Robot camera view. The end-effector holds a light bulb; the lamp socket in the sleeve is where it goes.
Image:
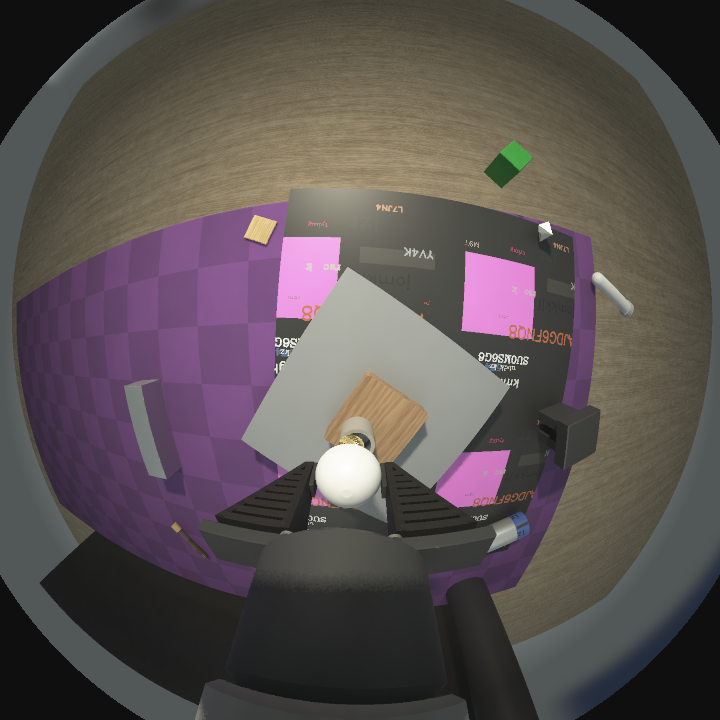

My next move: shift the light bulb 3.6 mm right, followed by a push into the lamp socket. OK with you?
Not yet. Tilt the light bulb's tail end 3° away from the camera, pivoting on its leading end. Then make that move, and push it straight in.
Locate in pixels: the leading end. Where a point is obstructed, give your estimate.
(351, 446)
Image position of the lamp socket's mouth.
(356, 445)
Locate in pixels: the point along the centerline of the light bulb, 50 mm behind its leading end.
(347, 490)
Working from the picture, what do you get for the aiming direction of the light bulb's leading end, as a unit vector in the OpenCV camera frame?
[0.00, -0.09, 1.00]
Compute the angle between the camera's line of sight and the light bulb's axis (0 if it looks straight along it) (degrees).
24°
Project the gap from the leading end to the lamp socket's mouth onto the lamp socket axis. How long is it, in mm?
0.6 mm
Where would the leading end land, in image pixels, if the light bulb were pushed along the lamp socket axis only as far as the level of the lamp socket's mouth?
(351, 445)
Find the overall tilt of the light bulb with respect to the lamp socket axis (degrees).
3°
